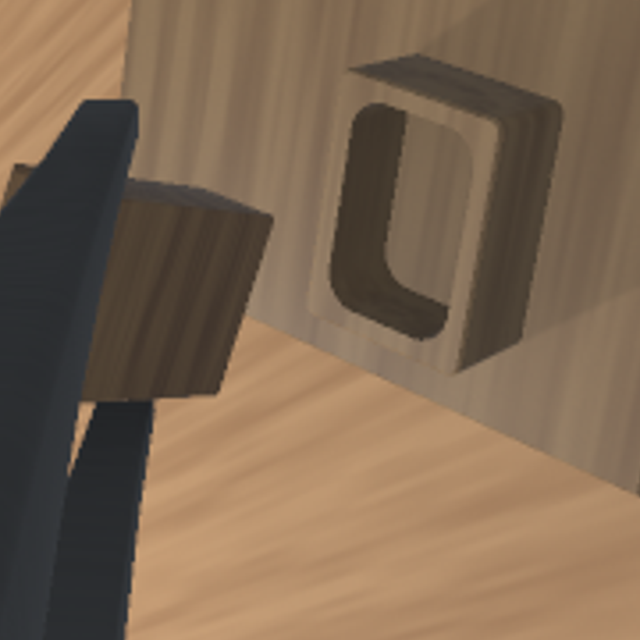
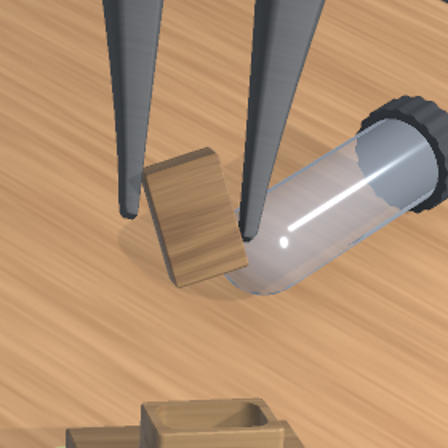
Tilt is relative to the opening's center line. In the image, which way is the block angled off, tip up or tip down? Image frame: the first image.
Tip down

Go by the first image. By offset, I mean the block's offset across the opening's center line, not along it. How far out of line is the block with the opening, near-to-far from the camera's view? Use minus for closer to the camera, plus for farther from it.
-2.9 mm

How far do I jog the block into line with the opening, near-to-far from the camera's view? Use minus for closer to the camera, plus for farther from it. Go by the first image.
+2.9 mm

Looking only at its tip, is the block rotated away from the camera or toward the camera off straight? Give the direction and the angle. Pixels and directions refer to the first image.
Away from the camera, 13°

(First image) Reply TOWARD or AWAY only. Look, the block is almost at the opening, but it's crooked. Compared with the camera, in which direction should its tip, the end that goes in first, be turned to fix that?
TOWARD

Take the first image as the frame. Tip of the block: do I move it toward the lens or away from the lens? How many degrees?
Toward the lens, 13°
